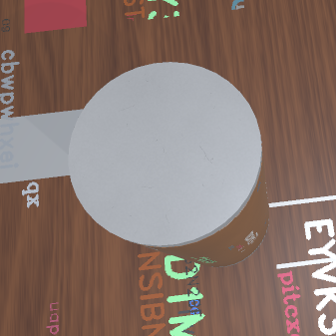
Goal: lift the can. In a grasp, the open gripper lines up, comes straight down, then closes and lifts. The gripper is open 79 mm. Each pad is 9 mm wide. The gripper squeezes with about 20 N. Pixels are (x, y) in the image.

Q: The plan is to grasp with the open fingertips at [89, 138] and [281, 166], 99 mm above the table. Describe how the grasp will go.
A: It's held firmly, and lifts cleanly.
